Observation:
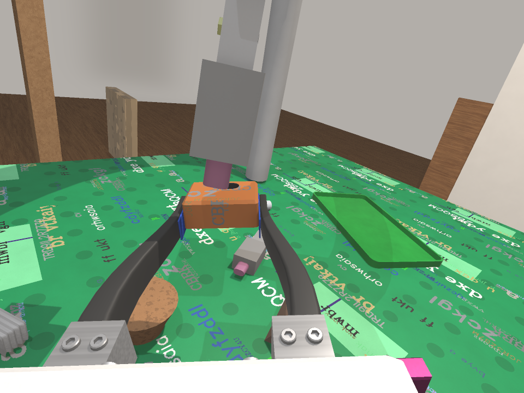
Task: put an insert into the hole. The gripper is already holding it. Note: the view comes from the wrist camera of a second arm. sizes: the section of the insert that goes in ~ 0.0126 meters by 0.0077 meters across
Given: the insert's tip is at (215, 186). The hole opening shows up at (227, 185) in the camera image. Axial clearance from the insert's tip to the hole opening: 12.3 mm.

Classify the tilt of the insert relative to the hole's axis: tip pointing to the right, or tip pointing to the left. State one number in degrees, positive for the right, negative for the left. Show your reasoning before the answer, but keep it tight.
Tip at (215, 186)
50 mm back along its center line: (233, 79)
If it were straight, that would be at (206, 76)
The difference has a component of 26.2 px to the right
At about 2.31 px/mm, that's 26.2 / 2.31 = 11.3 mm
Its rear end leans asin(11.3 / 50) = 13° that way, so its tip points to the left
Answer: -13
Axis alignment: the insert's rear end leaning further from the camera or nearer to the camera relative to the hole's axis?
Further
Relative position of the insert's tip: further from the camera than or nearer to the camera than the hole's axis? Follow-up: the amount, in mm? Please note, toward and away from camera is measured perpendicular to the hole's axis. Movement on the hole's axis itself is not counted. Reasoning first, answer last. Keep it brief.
Tip at (215, 186), hole at (227, 185)
Gap along the axis ≈ 12.3 mm
Pushed straight in, it lands at (217, 208)
Its miss has a component of 21.7 px nearer to the camera
Scale that way ≈ 0.73 px/mm
Offset = 21.7 / 0.73 = 29.7 mm
Answer: Nearer, 29.7 mm
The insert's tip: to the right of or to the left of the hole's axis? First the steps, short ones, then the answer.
Tip at (215, 186), hole at (227, 185)
Gap along the axis ≈ 12.3 mm
Pushed straight in, it lands at (217, 208)
Its miss has a component of 11.3 px to the left
Scale that way ≈ 1.81 px/mm
Offset = 11.3 / 1.81 = 6.2 mm
Answer: Left
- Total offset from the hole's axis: 30.4 mm
